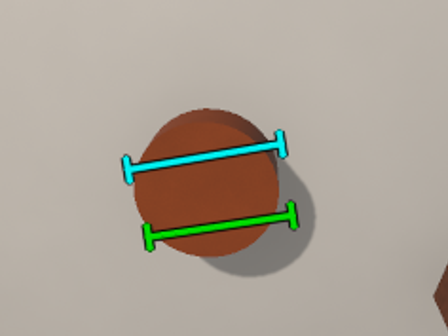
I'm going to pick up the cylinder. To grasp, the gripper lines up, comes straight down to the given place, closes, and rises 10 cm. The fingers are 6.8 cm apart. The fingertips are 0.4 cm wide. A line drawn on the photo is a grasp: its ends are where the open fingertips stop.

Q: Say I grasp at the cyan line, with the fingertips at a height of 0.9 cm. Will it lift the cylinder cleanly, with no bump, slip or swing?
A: Yes.
